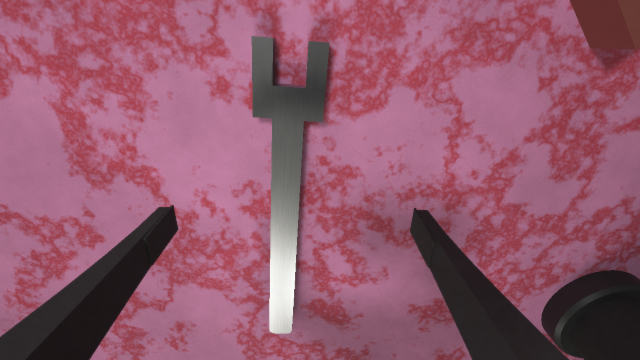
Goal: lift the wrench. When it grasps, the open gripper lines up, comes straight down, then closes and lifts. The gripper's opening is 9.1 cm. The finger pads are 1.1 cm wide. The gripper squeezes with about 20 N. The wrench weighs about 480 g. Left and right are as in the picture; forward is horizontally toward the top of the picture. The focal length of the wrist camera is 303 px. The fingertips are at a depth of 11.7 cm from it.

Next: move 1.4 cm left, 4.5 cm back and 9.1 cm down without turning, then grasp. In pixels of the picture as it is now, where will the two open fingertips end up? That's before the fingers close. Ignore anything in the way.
(221, 203) and (348, 204)

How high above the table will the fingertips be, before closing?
0.7 cm

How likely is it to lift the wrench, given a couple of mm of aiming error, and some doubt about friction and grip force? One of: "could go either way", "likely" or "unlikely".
likely

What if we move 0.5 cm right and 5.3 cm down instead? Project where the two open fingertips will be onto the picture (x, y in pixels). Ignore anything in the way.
(225, 165) and (392, 167)

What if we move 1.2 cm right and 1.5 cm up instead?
(193, 241) and (459, 243)

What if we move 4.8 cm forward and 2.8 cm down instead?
(181, 76) and (406, 81)

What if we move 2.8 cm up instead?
(137, 267) and (438, 269)
